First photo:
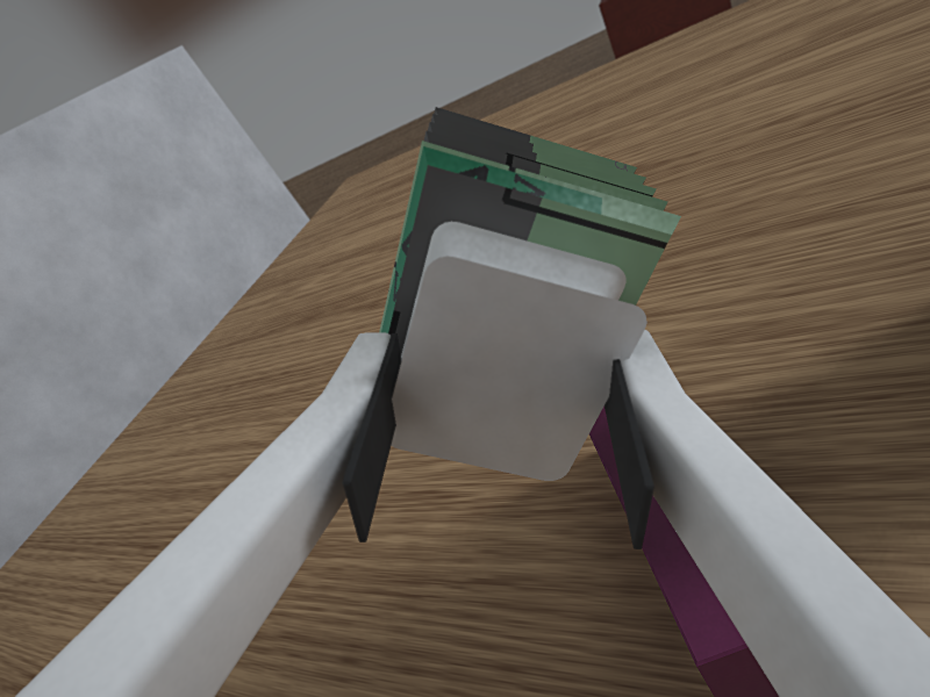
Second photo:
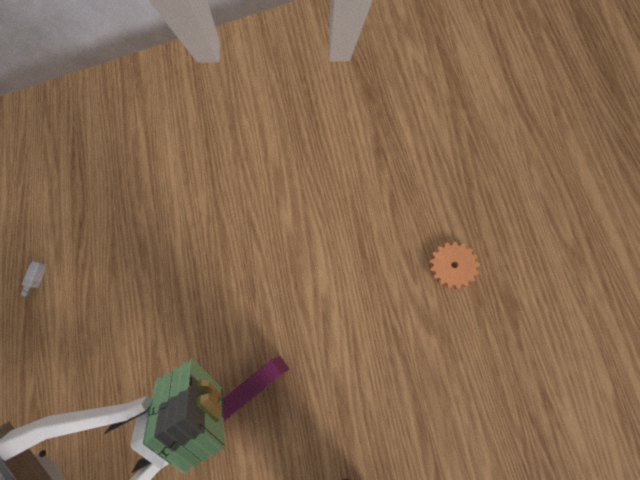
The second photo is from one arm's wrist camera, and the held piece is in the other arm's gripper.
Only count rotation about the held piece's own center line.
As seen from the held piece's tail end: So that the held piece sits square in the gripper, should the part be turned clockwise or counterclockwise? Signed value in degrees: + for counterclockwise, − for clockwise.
18.9

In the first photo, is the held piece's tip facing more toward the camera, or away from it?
away

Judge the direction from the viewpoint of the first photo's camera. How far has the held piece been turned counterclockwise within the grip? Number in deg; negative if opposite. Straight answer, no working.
-18.9

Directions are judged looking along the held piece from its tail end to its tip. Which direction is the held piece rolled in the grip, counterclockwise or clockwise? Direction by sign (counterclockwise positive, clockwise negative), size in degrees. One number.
-18.9

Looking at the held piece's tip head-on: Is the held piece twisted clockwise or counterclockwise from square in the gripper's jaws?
counterclockwise
